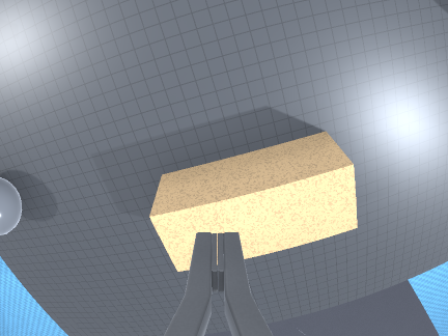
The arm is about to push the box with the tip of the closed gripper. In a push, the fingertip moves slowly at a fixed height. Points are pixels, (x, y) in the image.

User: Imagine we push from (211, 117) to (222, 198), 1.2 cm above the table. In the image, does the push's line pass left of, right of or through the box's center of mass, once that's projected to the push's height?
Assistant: Left of it

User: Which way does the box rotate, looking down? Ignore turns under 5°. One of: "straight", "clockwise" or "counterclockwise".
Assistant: counterclockwise
